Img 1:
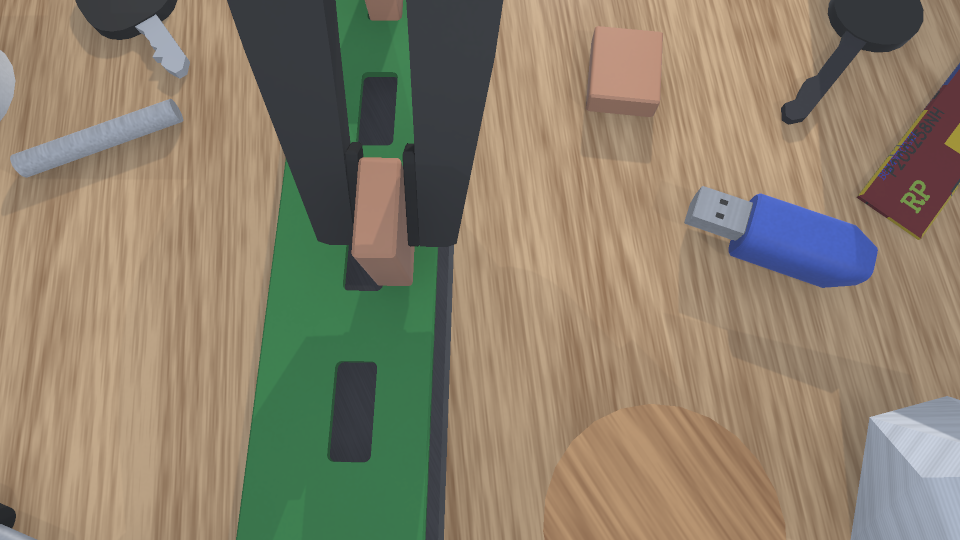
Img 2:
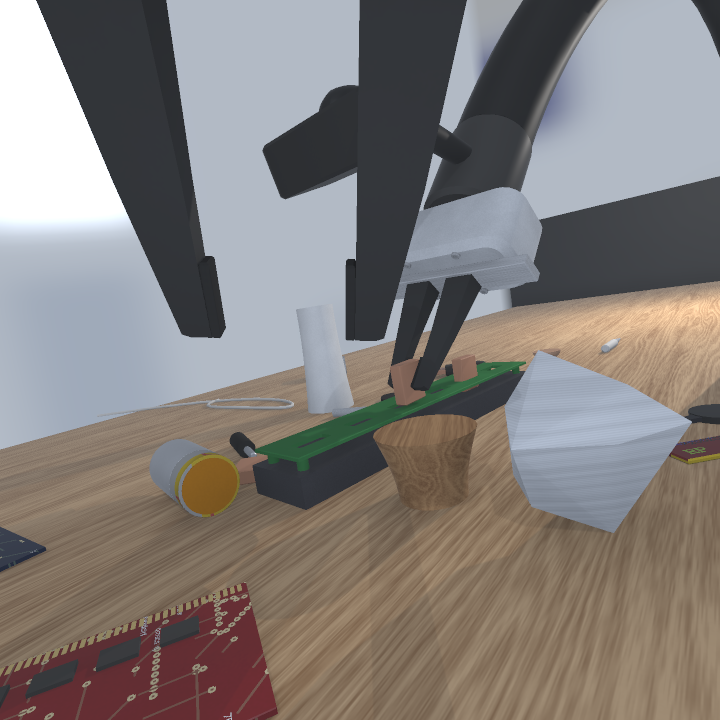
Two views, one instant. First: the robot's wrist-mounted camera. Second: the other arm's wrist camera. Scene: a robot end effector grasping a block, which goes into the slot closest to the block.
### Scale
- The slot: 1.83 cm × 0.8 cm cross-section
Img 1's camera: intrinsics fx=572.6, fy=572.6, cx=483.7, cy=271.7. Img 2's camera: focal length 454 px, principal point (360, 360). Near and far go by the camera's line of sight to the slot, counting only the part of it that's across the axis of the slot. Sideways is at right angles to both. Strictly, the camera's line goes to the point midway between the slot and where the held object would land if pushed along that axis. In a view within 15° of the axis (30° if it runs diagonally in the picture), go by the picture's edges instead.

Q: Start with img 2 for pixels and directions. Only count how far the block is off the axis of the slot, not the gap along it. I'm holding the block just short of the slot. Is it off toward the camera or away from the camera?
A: It's off toward the camera.
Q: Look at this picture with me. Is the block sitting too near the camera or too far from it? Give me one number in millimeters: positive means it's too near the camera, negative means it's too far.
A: +4.3 mm
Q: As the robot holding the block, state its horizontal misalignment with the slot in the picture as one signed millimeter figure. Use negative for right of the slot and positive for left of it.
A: -5.1 mm
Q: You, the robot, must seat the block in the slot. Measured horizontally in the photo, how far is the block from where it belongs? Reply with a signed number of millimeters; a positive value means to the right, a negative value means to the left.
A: +5.1 mm
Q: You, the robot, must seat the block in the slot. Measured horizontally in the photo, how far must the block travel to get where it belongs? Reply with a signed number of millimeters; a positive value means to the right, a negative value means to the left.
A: -5.1 mm
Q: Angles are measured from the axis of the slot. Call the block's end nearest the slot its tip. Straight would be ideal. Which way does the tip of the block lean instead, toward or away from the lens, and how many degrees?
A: Away from the lens, 2°
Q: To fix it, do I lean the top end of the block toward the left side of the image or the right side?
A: Right side
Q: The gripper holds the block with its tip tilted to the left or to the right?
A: The tip is tilted to the right.
